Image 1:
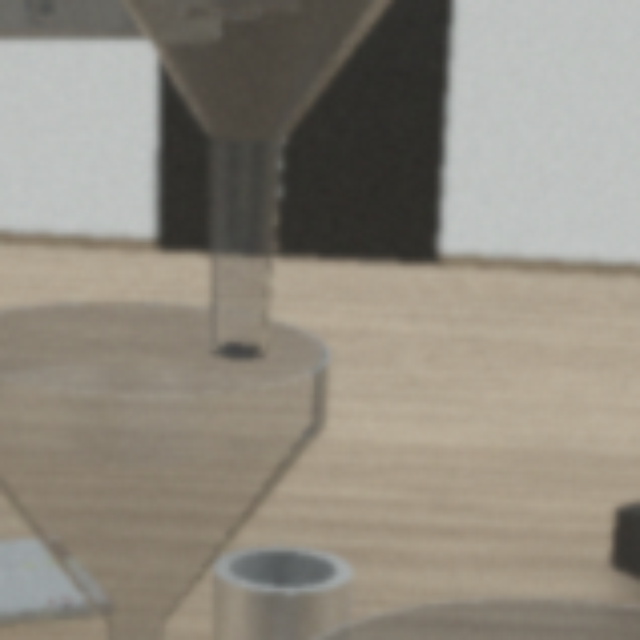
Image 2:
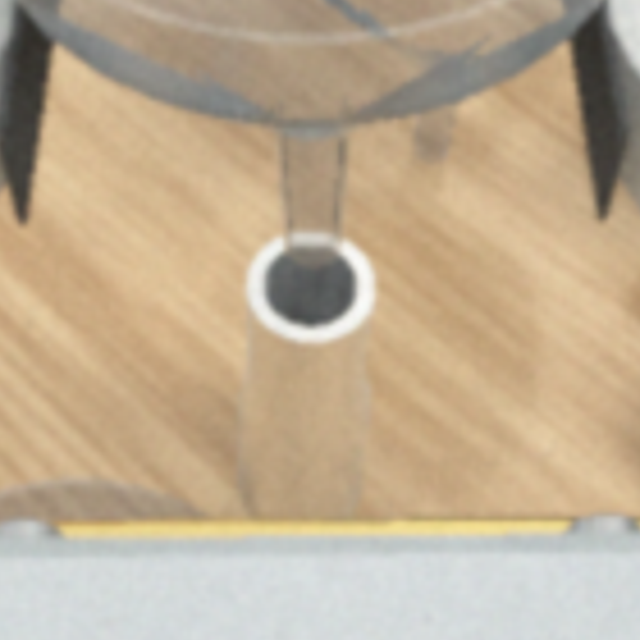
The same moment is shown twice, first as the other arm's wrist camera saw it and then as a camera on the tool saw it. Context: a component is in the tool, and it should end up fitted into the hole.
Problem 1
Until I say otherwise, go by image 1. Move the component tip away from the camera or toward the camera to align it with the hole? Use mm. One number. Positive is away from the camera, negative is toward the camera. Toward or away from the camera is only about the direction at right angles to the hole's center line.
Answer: -8
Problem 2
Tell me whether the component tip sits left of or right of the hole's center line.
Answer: left
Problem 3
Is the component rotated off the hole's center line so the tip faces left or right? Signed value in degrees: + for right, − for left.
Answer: -1
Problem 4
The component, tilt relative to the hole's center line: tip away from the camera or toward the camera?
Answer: toward
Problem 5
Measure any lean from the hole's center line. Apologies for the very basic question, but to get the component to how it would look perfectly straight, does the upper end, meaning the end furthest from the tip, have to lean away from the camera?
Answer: No
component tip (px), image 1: (238, 353)
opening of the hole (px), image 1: (283, 568)
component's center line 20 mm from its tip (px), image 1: (244, 189)
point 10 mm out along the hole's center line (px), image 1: (286, 492)
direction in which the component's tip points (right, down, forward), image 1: [-0.07, 0.94, 0.33]
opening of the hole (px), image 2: (310, 284)
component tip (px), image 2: (312, 241)
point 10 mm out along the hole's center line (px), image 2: (313, 243)
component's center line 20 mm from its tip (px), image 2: (312, 142)
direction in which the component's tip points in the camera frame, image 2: [0.00, 0.69, 0.72]
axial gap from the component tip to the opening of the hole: 25 mm
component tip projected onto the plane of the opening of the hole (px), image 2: (307, 349)
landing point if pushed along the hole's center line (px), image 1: (233, 547)
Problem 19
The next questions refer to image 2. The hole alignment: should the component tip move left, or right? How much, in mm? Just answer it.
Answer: 0 mm
